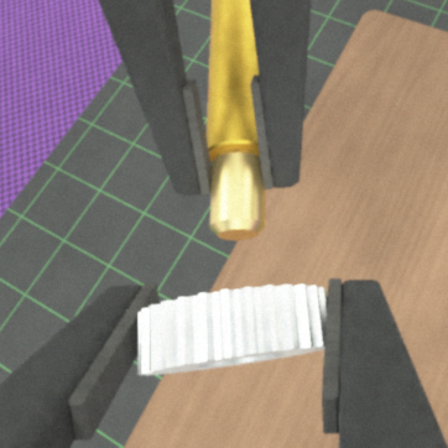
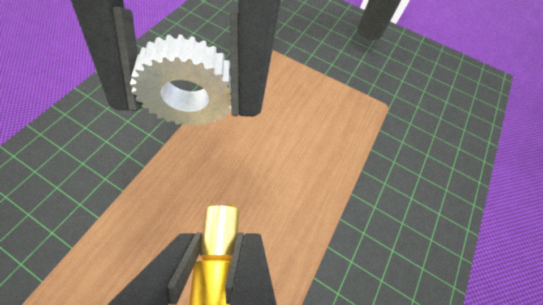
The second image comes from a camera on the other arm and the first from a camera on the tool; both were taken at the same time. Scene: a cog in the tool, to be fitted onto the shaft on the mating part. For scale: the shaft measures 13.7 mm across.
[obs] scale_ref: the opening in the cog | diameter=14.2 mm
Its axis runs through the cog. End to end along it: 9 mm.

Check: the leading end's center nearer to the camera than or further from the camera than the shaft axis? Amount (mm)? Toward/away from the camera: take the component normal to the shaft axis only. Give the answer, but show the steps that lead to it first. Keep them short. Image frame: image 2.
Image 2: leading end at (185, 96), shaft at (222, 205)
Image 1: leading end at (235, 303), shaft at (237, 234)
Let g be the gap along the axis, d the offset away from image 2's camera, and s the offset to the right in image 2
s ≈ -17.2 mm
In image 2 it looks 32.3 mm out along the axis: 0.97 g - 0.26 d - 0.02 s = 32.3
In image 1 it looks 11.2 mm out along the axis: 0.96 g + 0.26 d + 0.13 s = 11.2
Solving: g = 23.5 mm, d = -35.2 mm
Final answer: 35.2 mm nearer

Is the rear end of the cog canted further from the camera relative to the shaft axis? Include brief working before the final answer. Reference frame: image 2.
Leading end at (185, 96)
10 mm back along its center line: (188, 74)
If it were straight, that would be at (189, 72)
The difference has a component of 1.6 px further from the camera
At about 2.11 px/mm, that's 1.6 / 2.11 = 0.8 mm
Its rear end leans asin(0.8 / 10) = 5° that way, so its leading end points nearer to the camera
Final answer: yes
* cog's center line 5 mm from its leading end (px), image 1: (237, 334)
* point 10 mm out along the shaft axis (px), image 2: (224, 182)
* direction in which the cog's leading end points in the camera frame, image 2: [0.06, 0.86, -0.50]
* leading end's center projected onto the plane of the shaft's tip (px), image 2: (172, 166)
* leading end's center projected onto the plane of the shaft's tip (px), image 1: (237, 172)

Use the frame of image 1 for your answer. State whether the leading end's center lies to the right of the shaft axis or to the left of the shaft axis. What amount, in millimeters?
0.3 mm left
